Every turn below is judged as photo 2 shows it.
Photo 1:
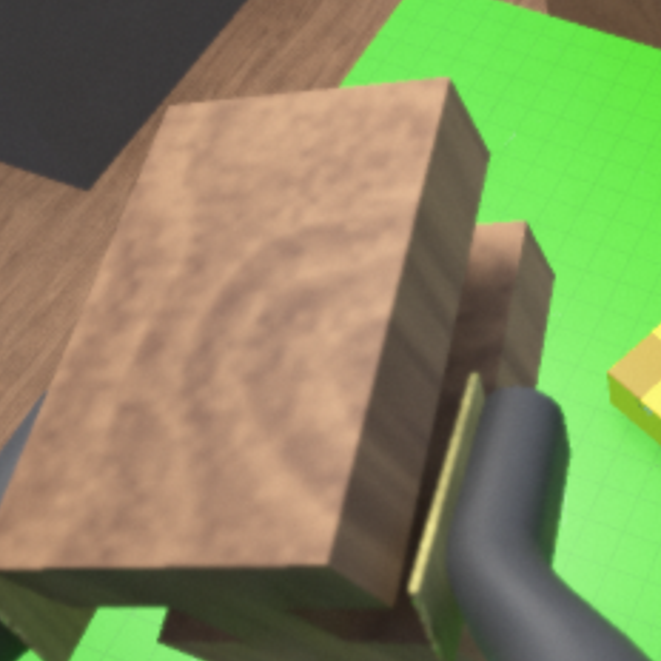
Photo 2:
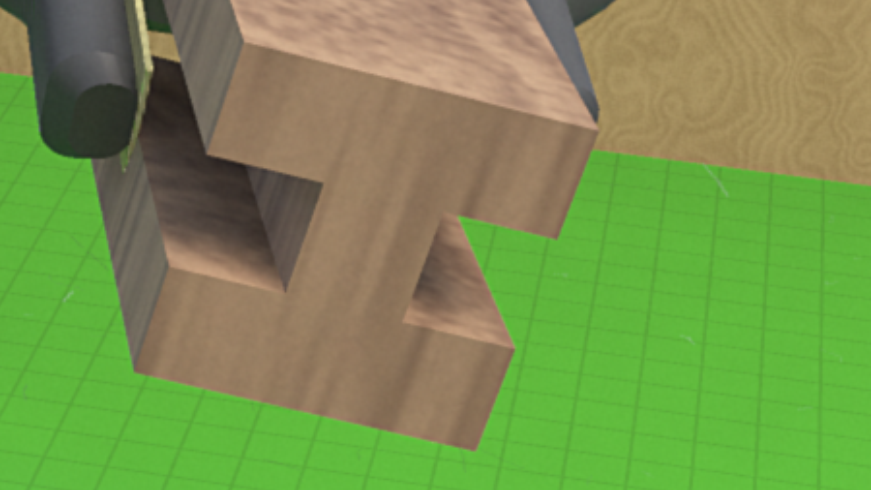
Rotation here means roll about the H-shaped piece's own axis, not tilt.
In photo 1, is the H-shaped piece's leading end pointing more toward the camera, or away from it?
Away

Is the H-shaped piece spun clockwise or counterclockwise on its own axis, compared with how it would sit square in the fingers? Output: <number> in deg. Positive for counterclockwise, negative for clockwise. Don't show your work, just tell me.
-9.4
